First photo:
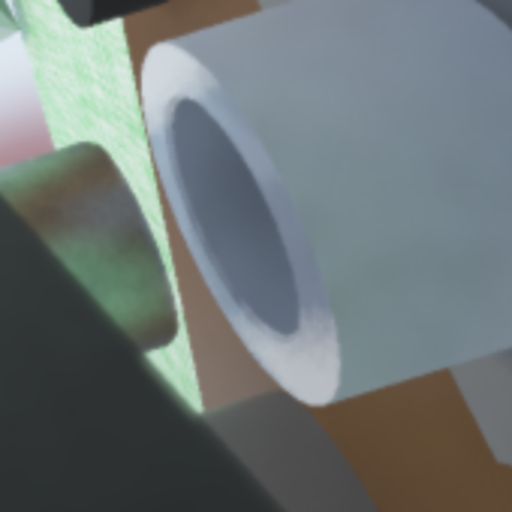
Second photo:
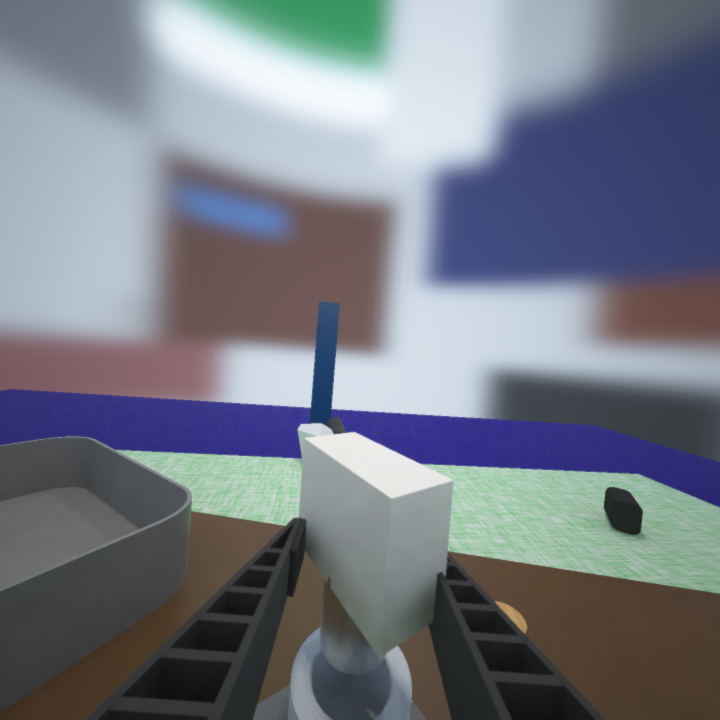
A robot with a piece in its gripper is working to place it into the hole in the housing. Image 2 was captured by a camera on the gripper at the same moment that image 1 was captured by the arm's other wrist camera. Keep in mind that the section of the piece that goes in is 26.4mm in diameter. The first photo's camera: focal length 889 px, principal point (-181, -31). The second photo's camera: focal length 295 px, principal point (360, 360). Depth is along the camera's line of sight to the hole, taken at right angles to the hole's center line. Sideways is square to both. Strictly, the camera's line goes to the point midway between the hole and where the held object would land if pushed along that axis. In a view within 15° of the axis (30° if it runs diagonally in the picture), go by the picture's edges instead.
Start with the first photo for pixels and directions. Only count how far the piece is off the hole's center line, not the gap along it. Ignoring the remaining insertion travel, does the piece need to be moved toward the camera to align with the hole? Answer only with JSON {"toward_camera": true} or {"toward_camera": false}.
{"toward_camera": true}
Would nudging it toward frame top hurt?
Yes
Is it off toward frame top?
Yes
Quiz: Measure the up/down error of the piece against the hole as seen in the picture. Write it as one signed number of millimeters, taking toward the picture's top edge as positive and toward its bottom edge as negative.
+1 mm
